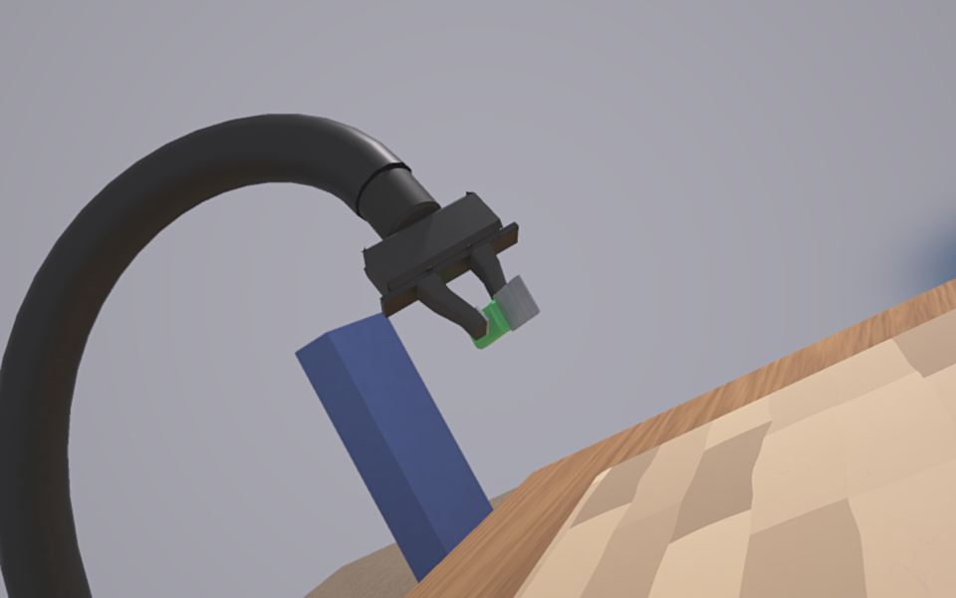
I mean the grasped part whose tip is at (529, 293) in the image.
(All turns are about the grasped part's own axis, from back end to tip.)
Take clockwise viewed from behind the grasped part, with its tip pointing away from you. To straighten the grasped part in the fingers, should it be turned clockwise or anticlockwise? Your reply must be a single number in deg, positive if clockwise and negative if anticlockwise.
3

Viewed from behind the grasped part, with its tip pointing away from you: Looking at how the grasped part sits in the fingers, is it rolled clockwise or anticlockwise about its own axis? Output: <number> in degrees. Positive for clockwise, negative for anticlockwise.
-3

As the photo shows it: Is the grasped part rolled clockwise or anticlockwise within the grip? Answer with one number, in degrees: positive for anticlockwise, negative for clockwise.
-3
